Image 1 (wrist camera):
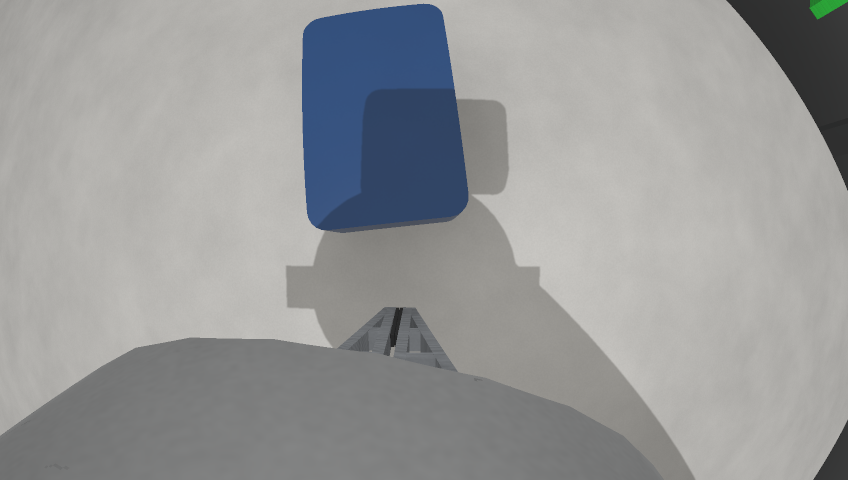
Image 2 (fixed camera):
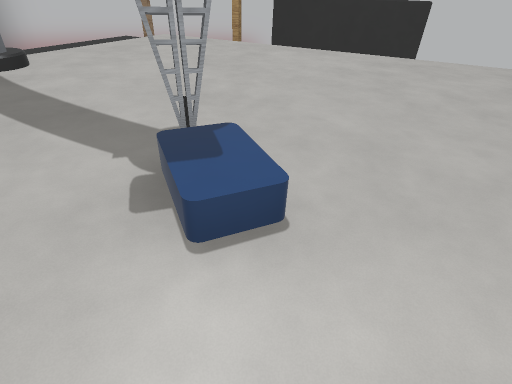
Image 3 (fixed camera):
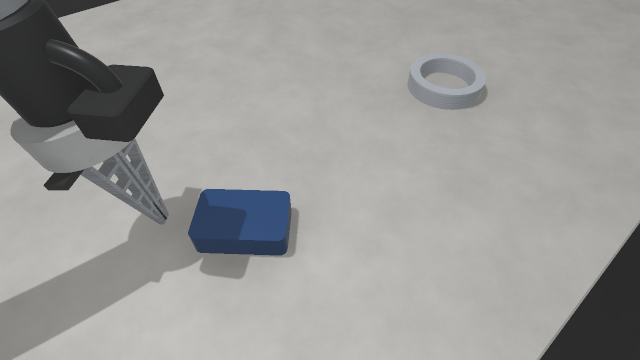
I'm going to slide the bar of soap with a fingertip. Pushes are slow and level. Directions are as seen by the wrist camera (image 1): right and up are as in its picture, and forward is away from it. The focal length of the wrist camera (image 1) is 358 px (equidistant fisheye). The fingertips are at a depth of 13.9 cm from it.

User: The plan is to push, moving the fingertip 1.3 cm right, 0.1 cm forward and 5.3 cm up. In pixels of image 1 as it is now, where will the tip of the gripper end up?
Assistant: (432, 178)

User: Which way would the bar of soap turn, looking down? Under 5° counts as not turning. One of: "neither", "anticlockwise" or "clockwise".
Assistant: anticlockwise
